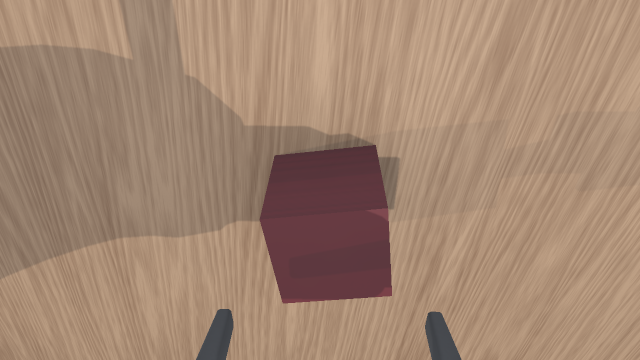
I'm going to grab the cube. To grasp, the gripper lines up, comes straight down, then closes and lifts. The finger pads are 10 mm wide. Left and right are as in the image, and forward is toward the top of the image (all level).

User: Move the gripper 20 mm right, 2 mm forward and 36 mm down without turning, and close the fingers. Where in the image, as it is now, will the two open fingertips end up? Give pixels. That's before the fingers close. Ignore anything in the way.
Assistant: (300, 236) and (459, 237)

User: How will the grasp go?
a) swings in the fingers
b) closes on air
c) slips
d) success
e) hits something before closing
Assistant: e

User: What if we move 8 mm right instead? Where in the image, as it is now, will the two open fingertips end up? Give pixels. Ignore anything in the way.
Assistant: (256, 317) and (451, 320)

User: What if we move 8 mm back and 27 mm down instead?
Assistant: (249, 273) and (409, 274)

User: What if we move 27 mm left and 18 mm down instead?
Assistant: (167, 274) and (340, 276)
